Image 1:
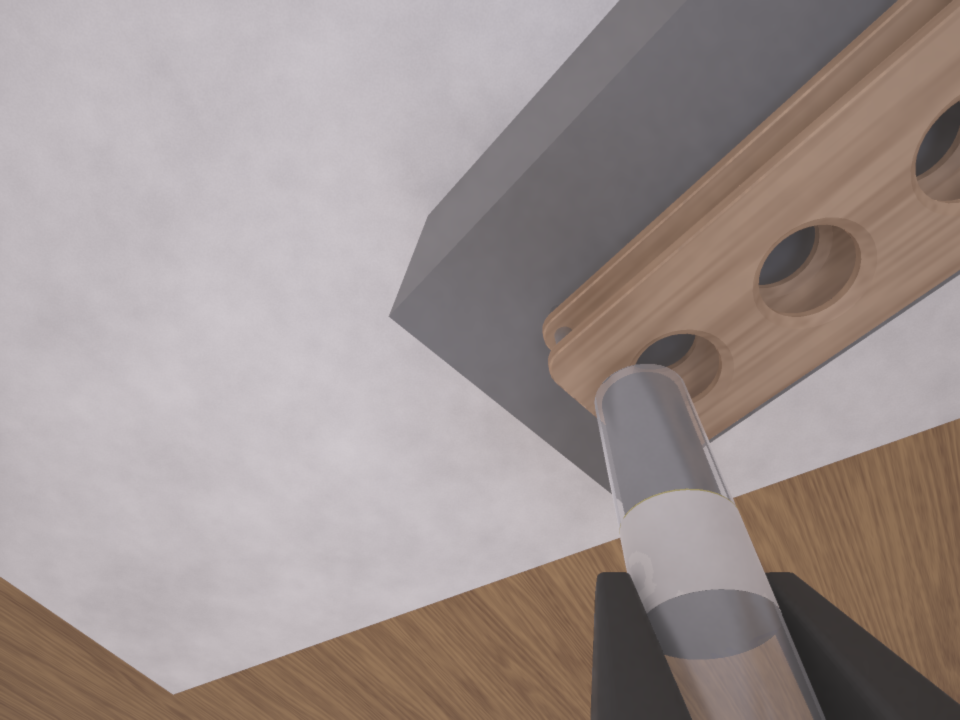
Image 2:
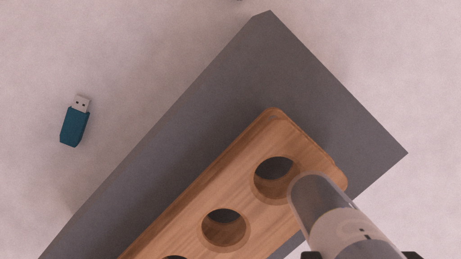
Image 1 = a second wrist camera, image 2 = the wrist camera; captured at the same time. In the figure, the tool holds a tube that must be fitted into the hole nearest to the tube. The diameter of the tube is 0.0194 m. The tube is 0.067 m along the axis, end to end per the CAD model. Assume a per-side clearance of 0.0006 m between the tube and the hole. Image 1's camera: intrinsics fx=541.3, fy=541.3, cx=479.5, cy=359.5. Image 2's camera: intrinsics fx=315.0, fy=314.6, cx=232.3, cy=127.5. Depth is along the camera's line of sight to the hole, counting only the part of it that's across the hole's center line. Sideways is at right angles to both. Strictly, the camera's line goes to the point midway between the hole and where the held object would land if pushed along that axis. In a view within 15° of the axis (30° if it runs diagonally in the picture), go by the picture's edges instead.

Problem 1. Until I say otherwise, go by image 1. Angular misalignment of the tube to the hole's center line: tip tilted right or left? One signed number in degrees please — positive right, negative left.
4
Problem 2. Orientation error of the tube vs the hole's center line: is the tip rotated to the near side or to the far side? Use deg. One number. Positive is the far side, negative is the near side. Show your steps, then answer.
Tip at (639, 396)
50 mm back along its center line: (708, 623)
If it were straight, that would be at (725, 600)
The difference has a component of 20.7 px to the far side
At about 4.6 px/mm, that's 20.7 / 4.6 = 4.5 mm
Its rear end leans asin(4.5 / 50) = 5° that way, so its tip points to the near side
So: -5
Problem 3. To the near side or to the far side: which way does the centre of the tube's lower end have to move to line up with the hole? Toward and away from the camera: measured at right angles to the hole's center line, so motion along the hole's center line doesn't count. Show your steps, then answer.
Image 1: tip at (639, 396), hole at (679, 376)
Image 2: tip at (310, 192), hole at (277, 180)
Let g be the gap along the axis, d the offset away from image 1's camera, and s the offset to the right in image 1
s ≈ -9.7 mm
In image 1 it looks 0.0 mm out along the axis: 0.59 g + 0.8 d + 0.05 s = 0.0
In image 2 it looks 8.2 mm out along the axis: 0.48 g - 0.86 d + 0.18 s = 8.2
Solving: g = 9.4 mm, d = -6.3 mm
So: Far side
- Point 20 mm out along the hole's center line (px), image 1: (709, 429)
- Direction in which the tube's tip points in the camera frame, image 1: [0.04, -0.59, 0.80]
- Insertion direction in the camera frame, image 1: [0.02, -0.50, 0.87]
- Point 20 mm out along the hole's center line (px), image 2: (286, 206)
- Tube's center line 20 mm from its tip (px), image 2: (326, 216)
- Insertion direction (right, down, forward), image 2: [-0.01, -0.31, 0.95]
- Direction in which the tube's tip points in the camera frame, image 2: [-0.03, -0.20, 0.98]
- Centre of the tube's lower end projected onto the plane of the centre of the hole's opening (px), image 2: (304, 181)
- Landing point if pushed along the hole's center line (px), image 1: (629, 374)
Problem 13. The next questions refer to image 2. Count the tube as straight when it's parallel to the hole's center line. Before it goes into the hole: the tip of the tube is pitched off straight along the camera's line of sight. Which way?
Away from the lens
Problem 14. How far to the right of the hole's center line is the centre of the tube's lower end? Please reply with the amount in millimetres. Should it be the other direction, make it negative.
10.4
